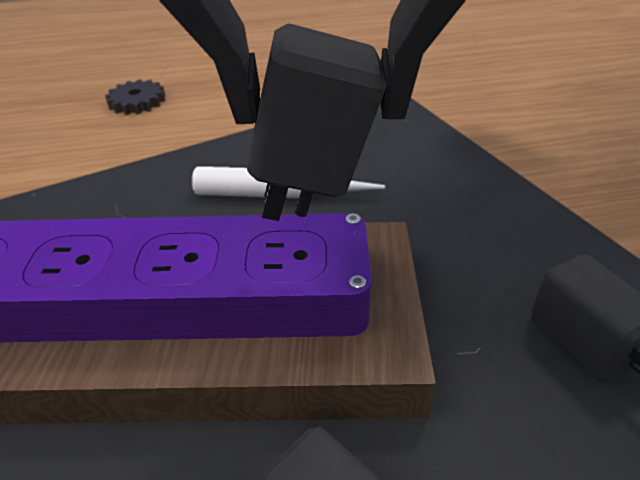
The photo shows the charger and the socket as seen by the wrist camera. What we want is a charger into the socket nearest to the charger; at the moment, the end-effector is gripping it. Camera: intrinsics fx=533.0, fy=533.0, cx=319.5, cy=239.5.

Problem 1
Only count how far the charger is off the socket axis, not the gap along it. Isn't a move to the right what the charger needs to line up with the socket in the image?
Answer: No

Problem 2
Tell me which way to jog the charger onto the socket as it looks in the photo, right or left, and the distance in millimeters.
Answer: Left, 1.2 millimeters

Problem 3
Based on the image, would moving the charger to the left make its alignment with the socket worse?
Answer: No

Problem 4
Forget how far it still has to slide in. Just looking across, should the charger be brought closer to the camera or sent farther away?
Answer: farther away

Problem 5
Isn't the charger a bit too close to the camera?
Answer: Yes

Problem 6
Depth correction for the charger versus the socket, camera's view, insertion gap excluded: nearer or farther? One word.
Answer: farther

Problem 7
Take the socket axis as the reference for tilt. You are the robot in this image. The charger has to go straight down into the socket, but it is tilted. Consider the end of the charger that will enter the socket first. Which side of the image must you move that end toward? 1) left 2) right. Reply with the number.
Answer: 2

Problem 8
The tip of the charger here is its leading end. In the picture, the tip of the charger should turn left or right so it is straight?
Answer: right

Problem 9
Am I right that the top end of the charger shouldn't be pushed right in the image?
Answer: Yes
